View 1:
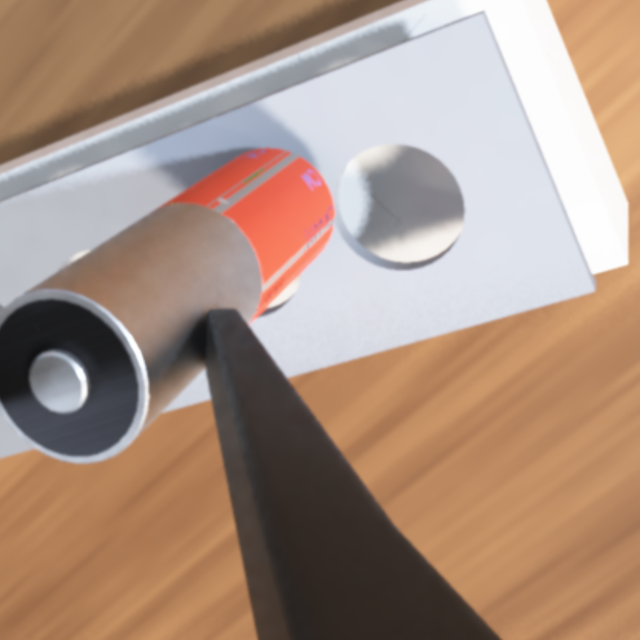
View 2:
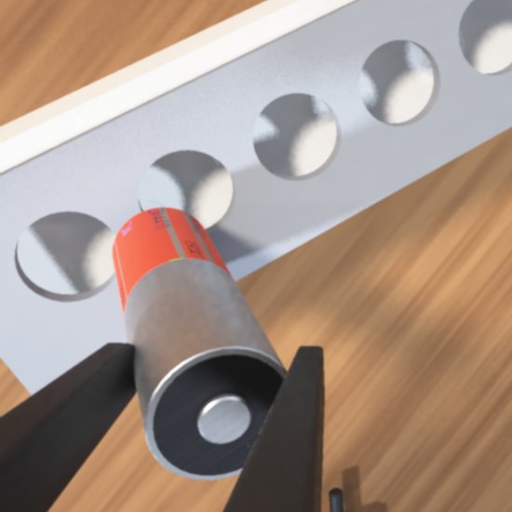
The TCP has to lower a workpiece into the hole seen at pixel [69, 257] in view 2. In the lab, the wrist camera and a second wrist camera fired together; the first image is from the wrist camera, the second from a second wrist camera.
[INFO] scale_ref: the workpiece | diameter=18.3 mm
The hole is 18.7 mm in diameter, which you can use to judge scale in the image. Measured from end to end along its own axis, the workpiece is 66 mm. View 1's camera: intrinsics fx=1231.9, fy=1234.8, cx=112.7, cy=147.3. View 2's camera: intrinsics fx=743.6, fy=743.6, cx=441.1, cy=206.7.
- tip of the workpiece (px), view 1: [273, 209]
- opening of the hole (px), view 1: [397, 208]
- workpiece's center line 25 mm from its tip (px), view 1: [210, 259]
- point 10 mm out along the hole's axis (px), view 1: [384, 227]
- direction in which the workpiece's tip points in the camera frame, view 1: [0.43, -0.21, 0.87]
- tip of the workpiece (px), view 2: [162, 251]
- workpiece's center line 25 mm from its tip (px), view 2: [179, 297]
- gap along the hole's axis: 4 mm
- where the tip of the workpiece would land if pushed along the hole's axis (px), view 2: [161, 244]
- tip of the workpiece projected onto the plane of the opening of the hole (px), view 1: [281, 201]
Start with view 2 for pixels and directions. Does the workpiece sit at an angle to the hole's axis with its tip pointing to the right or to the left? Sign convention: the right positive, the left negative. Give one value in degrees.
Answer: -4
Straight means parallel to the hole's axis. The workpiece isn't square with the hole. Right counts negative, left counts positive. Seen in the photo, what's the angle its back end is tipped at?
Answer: -4°
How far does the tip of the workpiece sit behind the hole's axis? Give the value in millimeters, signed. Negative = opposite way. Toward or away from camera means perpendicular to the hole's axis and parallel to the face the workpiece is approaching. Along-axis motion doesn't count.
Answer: -3
